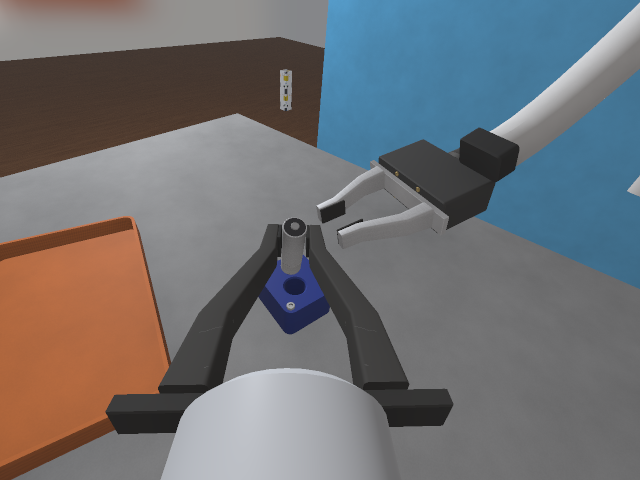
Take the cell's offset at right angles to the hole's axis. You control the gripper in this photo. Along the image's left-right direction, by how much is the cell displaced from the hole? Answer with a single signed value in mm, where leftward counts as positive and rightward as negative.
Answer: +3.8 mm

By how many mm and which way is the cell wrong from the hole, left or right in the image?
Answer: 3.8 mm left

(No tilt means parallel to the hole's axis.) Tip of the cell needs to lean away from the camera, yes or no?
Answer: No

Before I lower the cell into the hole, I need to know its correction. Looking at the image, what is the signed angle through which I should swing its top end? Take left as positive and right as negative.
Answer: 2.3°

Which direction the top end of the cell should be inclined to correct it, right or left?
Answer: It should be inclined to the left.
